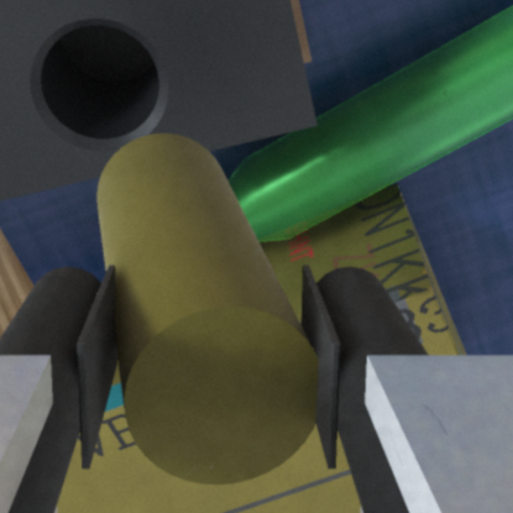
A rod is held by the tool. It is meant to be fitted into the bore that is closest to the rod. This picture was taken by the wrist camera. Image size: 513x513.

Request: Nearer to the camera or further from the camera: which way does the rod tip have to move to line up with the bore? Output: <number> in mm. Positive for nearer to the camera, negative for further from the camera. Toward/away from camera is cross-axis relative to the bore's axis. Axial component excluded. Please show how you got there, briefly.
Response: Leading end at (162, 197), bore at (99, 87)
Gap along the axis ≈ 34.6 mm
Pushed straight in, it lands at (168, 125)
Its miss has a component of 26.2 px further from the camera
Scale that way ≈ 4.4 px/mm
Offset = 26.2 / 4.4 = 6.0 mm
=> 6.0
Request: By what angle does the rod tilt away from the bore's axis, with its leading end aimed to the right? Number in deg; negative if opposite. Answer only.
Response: -6
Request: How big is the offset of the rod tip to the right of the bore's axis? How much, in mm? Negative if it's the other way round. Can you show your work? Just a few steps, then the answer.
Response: Leading end at (162, 197), bore at (99, 87)
Gap along the axis ≈ 34.6 mm
Pushed straight in, it lands at (168, 125)
Its miss has a component of 74.0 px to the right
Scale that way ≈ 4.69 px/mm
Offset = 74.0 / 4.69 = 15.8 mm
=> 15.8
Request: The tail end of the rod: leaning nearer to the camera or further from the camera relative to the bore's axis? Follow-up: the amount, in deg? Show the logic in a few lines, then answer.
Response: Leading end at (162, 197)
50 mm back along its center line: (194, 301)
If it were straight, that would be at (150, 346)
The difference has a component of 46.8 px nearer to the camera
At about 5.61 px/mm, that's 46.8 / 5.61 = 8.3 mm
Its tail end leans asin(8.3 / 50) = 10° that way, so its leading end points further from the camera
=> Nearer, 10°
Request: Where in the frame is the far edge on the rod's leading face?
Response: (153, 257)
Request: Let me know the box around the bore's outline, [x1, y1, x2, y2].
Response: [39, 28, 158, 142]
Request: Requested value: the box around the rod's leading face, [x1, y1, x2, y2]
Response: [97, 133, 226, 258]
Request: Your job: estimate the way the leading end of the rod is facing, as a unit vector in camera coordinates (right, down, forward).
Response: [-0.13, -0.42, 0.90]
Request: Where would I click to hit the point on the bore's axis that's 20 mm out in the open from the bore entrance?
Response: (90, 124)
